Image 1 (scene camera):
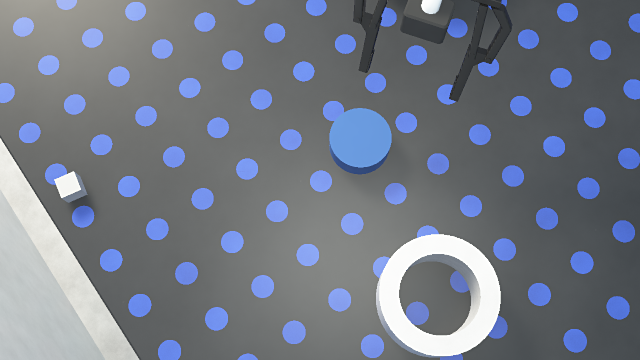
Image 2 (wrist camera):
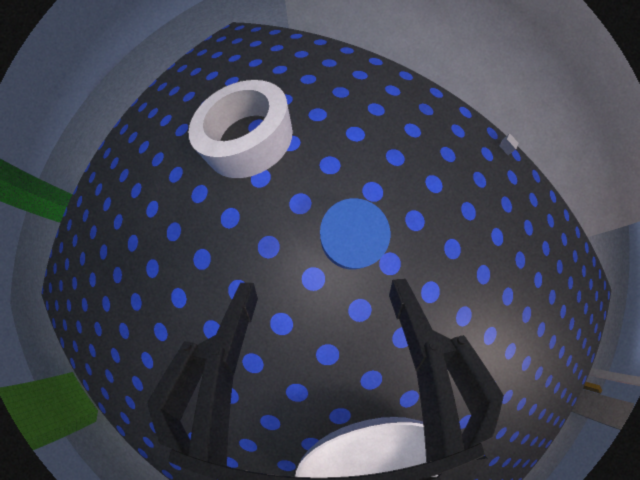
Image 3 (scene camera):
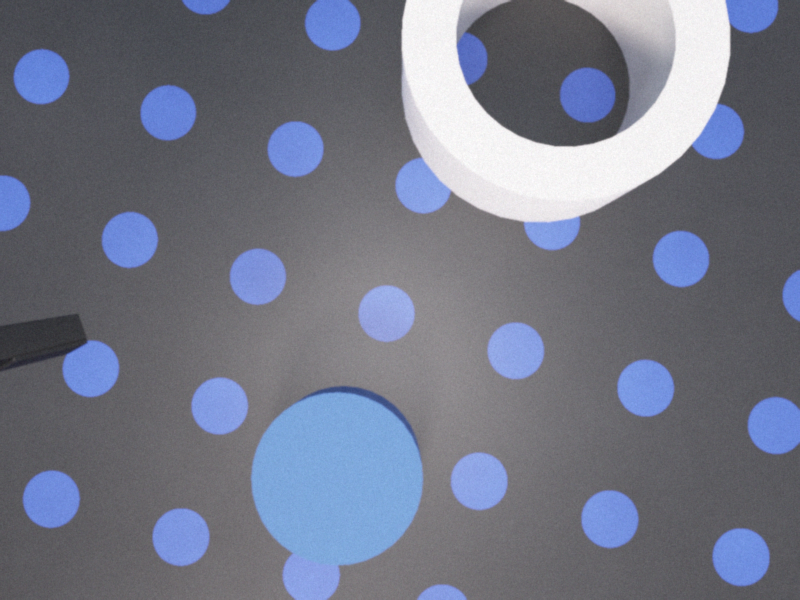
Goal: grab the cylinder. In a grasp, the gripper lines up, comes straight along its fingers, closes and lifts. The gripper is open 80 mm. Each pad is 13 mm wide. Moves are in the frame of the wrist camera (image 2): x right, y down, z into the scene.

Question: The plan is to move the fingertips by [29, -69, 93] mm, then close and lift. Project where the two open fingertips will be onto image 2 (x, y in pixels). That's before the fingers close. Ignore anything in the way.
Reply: [310, 201] and [388, 200]

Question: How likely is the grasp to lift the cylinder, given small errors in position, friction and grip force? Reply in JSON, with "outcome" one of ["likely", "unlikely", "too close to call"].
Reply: {"outcome": "too close to call"}
